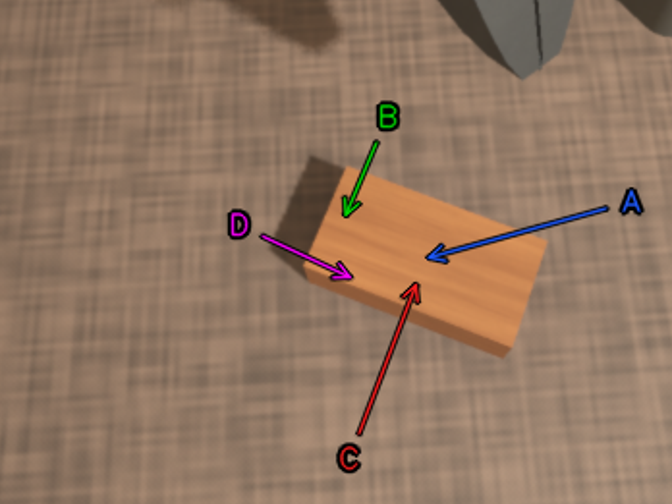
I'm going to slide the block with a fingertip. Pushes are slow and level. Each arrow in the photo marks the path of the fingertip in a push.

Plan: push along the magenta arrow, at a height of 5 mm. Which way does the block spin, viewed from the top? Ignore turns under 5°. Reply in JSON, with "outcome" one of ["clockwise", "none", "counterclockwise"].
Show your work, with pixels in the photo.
The push goes from (262, 236) to (349, 277).
In the photo, it goes mostly right.
The center of mass is at (424, 262). Projected to the push's height, it's at (423, 267).
The push's line passes below the center of mass.
Pushing right, below the center of mass, turns it counterclockwise.
Answer: {"outcome": "counterclockwise"}
